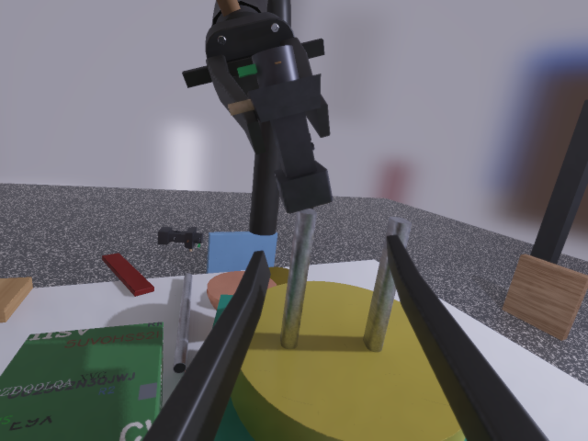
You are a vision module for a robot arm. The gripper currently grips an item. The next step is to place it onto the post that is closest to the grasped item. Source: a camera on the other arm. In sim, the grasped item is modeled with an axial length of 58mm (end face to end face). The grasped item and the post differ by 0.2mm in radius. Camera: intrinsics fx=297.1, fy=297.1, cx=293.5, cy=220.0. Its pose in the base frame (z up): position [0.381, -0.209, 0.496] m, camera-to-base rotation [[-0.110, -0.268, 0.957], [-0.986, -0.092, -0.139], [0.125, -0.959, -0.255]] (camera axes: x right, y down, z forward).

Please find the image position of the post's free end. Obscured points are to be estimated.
(306, 210)
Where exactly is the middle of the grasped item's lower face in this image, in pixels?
(305, 199)
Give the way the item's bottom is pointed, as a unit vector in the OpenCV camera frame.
[0.22, 0.89, 0.39]
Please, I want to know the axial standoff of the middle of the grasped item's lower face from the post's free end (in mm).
4.5
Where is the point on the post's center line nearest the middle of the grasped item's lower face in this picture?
(308, 200)
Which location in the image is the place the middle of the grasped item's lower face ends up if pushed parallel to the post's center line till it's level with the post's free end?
(303, 209)
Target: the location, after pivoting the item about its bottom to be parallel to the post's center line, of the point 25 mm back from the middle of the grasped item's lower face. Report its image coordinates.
(313, 140)
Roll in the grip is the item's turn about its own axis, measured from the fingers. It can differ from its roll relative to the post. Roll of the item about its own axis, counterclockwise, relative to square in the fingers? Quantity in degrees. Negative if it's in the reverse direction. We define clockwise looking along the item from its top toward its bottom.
0.0
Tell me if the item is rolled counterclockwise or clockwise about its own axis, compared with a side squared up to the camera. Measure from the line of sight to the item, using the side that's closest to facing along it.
Counterclockwise
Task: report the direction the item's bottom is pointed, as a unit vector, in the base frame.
[0.11, -0.36, -0.93]
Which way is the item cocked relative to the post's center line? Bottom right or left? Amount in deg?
19.3° right
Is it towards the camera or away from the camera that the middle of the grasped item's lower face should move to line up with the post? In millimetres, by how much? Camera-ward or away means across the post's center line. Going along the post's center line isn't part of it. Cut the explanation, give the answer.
1.4 mm towards
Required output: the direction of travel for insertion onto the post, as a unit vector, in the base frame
[0.00, 0.00, -1.00]
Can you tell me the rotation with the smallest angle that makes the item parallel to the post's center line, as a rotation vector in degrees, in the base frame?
[21, 6, 0]
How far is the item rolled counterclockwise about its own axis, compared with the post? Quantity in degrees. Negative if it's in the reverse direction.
+2.9
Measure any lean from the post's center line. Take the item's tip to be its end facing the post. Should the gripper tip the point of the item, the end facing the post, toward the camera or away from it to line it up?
Toward the camera
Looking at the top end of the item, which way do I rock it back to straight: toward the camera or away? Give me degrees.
Away from the camera, 10.4°
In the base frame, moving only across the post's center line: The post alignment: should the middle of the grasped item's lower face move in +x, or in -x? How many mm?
1.6 mm -x
